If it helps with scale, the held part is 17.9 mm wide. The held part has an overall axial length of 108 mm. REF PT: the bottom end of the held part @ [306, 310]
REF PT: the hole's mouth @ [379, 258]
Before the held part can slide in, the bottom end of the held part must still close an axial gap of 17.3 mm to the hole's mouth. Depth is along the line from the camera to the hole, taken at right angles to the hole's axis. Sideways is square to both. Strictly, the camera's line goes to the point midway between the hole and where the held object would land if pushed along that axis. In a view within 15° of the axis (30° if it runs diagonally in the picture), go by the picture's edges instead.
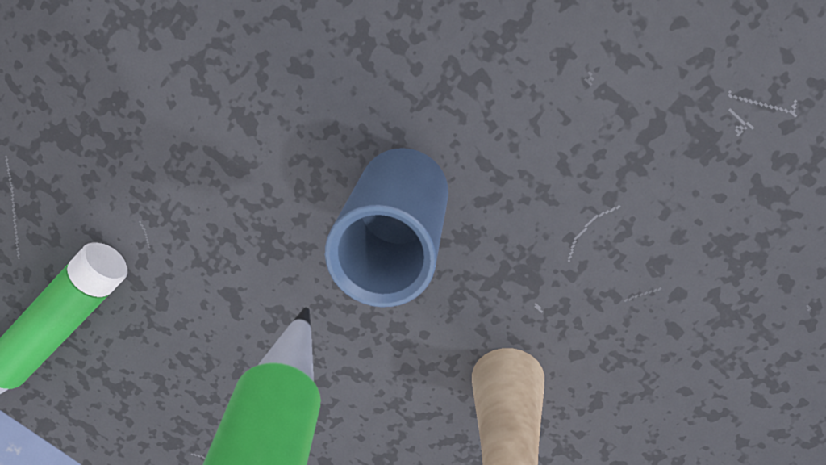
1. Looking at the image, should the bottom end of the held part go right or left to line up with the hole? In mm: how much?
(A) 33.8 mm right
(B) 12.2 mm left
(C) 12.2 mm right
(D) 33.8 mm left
C

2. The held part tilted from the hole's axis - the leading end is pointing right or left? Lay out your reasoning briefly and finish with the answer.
Leading end at [306, 310]
50 mm back along its center line: [261, 447]
If it were straight, that would be at [240, 440]
The difference has a component of 22.6 px right
At about 5.3 px/mm, that's 22.6 / 5.3 = 4.3 mm
Its tail end leans asin(4.3 / 50) = 5° that way, so its leading end points left
Answer: left

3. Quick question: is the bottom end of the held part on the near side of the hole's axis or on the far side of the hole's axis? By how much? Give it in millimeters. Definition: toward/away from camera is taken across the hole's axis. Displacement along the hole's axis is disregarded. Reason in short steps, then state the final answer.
Leading end at [306, 310], hole at [379, 258]
Gap along the axis ≈ 17.3 mm
Pushed straight in, it lands at [321, 279]
Its miss has a component of 42.6 px to the far side
Scale that way ≈ 3.22 px/mm
Offset = 42.6 / 3.22 = 13.2 mm
Answer: 13.2 mm to the far side
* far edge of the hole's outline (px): [363, 293]
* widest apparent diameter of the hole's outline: 88 px
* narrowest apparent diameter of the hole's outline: 78 px
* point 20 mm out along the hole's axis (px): [367, 292]
